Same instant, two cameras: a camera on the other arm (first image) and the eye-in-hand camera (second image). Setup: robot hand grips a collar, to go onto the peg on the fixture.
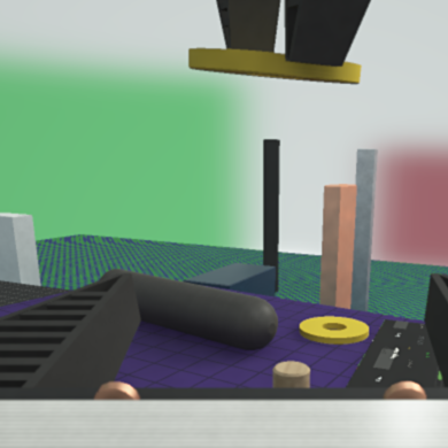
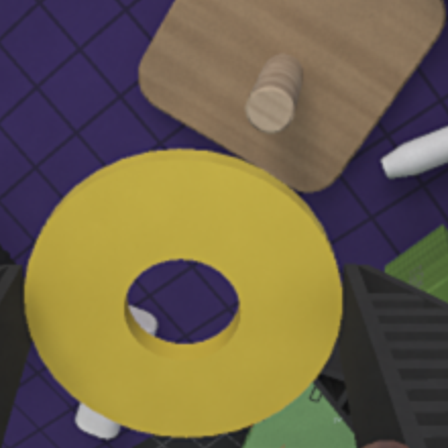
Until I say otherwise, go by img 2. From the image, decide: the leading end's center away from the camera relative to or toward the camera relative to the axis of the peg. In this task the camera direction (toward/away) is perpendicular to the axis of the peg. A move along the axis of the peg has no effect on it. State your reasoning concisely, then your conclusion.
Img 2: leading end at (183, 296), peg at (269, 110)
Img 1: leading end at (275, 76), peg at (291, 367)
Let g be the gap along the axis, d the offset away from img 2's camera, and s the offset to the right in img 2
s ≈ -2.4 mm
In img 2 it looks 26.9 mm out along the axis: 0.29 g + 0.96 d + 0.02 s = 26.9
In img 1 it looks 70.9 mm out along the axis: 0.93 g - 0.02 d - 0.38 s = 70.9
Solving: g = 75.4 mm, d = 5.3 mm
Answer: away
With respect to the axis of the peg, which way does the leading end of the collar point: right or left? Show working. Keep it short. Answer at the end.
Leading end at (183, 296)
10 mm back along its center line: (180, 335)
If it were straight, that would be at (168, 334)
The difference has a component of 11.4 px right
At about 8.12 px/mm, that's 11.4 / 8.12 = 1.4 mm
Its rear end leans asin(1.4 / 10) = 8° that way, so its leading end points left
Answer: left
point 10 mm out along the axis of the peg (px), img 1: (292, 333)
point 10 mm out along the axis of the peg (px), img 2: (264, 124)
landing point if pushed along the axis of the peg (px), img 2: (250, 128)
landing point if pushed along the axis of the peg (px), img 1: (272, 364)
